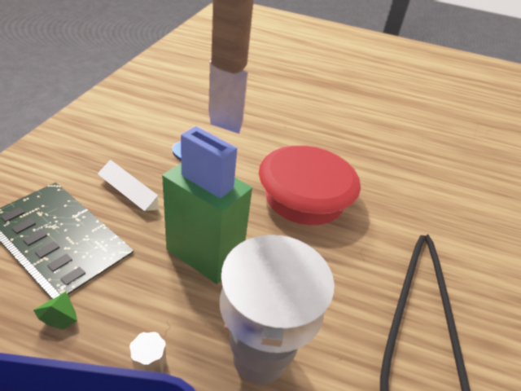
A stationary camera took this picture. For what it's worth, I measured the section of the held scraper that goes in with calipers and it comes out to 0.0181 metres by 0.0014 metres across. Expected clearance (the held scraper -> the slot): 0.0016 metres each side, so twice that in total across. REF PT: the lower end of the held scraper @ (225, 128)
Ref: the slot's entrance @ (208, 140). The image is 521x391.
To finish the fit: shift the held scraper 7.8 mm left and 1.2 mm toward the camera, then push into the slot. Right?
No. Tilt the held scraper's tail end 6 degrees away from the camera, pivoting on its bottom. Roll it 16 degrees clockwise, as seen from its tail end. Then make that move, and push it straight in.
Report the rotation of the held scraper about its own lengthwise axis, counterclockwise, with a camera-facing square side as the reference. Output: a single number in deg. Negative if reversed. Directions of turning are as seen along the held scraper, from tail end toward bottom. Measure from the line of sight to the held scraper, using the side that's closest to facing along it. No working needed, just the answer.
-22
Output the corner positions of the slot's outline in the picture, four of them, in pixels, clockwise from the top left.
(190, 134), (196, 130), (227, 147), (222, 151)
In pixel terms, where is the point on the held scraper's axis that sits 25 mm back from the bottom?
(227, 86)
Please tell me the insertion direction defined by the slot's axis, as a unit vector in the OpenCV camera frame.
[-0.11, 0.74, 0.66]
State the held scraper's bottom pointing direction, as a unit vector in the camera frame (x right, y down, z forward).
[-0.11, 0.66, 0.74]
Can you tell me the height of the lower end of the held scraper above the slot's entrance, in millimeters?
7.2
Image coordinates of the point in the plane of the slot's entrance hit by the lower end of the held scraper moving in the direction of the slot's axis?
(224, 140)
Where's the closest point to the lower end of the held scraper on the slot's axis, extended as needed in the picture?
(209, 129)
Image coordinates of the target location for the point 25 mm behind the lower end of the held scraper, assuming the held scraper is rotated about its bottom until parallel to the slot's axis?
(227, 83)
